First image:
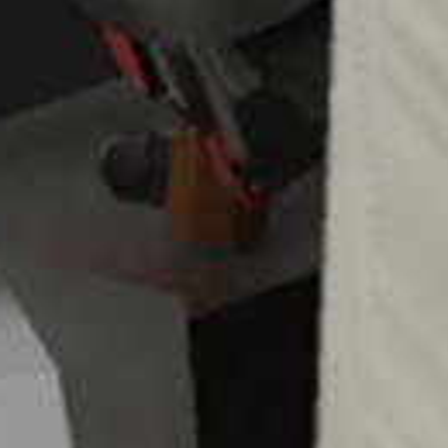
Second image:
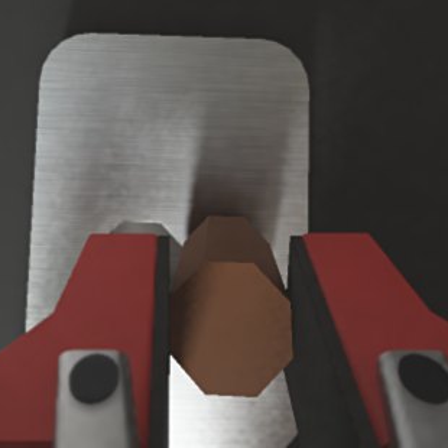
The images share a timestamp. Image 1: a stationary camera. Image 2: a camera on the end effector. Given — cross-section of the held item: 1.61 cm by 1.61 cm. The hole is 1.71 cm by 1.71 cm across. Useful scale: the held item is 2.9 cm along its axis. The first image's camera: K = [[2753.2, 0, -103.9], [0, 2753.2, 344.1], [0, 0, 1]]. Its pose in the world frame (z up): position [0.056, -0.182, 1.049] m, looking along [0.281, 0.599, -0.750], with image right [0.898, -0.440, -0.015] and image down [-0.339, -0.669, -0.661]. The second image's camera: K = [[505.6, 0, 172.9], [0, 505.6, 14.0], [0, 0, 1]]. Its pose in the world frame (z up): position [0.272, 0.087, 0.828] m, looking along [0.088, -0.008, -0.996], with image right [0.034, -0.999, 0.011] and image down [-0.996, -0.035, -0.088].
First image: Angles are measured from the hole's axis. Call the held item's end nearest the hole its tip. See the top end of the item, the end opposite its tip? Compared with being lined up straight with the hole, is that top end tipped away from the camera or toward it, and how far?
Away from the camera, 7.9 degrees.
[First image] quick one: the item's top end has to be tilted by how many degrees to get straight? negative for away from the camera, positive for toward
+7.9°
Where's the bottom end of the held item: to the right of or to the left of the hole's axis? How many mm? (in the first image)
11.3 mm right
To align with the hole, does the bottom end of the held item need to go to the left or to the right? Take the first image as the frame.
Left
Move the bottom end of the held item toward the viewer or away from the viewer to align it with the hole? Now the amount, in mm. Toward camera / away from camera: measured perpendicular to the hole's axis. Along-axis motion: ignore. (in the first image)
11.9 mm away
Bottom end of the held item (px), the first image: [218, 215]
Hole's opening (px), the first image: [153, 167]
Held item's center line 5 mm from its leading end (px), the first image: [221, 190]
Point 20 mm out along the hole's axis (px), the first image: [160, 78]
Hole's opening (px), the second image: [140, 269]
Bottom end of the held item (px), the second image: [226, 261]
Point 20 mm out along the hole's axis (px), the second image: [133, 324]
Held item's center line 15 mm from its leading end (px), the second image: [227, 290]
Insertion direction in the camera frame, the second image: [-0.01, 0.09, 1.00]
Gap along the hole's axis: 2.2 mm
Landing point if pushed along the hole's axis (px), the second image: [225, 257]
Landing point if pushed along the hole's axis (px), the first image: [217, 224]
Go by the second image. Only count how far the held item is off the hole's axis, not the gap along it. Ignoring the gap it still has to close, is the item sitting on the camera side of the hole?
Yes
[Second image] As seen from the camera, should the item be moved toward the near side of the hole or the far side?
far
